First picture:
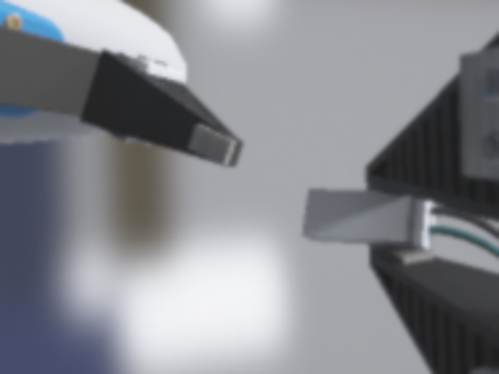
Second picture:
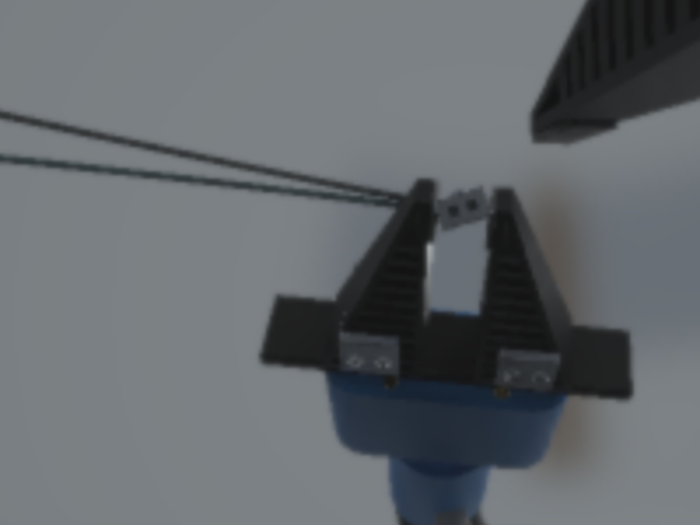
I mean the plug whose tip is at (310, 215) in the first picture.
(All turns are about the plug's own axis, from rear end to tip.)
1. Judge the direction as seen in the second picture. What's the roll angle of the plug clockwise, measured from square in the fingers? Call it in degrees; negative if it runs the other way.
-23.7

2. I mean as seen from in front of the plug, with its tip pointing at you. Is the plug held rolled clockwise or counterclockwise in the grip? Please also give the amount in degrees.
23.7 degrees counterclockwise

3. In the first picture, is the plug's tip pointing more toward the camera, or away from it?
away

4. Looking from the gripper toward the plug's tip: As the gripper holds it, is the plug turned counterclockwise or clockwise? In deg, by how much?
23.7 degrees clockwise

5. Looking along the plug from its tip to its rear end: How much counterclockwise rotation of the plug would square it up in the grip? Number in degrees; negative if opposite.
-23.7
